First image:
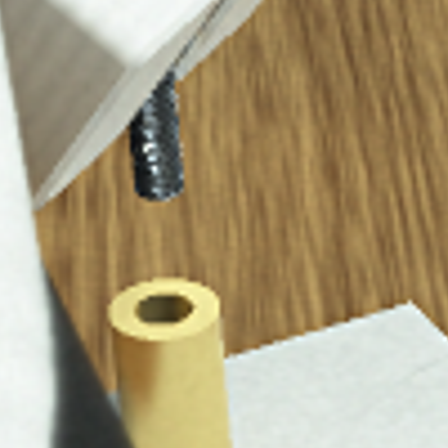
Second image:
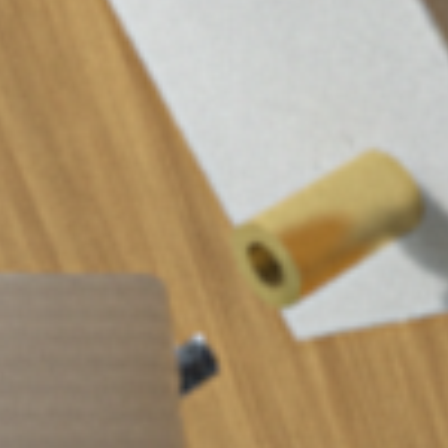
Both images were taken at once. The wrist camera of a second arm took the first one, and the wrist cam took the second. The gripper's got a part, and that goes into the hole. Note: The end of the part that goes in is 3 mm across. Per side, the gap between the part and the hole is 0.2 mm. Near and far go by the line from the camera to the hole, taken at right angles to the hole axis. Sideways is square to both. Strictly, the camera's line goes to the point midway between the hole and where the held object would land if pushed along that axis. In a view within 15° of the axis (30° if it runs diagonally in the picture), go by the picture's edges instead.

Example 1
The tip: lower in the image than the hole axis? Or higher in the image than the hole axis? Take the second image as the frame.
lower

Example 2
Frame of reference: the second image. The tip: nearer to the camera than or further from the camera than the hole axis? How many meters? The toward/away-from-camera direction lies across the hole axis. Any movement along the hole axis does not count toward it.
further, 0.002 m

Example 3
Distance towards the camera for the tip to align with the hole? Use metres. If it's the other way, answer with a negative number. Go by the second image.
+0.002
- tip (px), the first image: (159, 189)
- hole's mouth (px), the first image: (163, 309)
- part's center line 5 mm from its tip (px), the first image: (152, 116)
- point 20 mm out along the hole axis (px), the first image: (133, 11)
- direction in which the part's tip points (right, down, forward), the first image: [0.19, 0.86, 0.47]
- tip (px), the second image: (206, 355)
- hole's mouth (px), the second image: (265, 265)
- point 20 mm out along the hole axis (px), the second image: (14, 418)
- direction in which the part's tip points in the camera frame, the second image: [0.82, -0.41, 0.40]
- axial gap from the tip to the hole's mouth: 0.006 m
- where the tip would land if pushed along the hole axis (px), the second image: (275, 312)
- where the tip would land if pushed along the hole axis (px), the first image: (168, 275)

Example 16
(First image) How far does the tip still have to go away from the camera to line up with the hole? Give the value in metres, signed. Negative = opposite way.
-0.004

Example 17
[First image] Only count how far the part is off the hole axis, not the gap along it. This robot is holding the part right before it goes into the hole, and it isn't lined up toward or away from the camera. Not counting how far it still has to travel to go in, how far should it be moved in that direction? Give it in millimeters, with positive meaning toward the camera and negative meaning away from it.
+4 mm
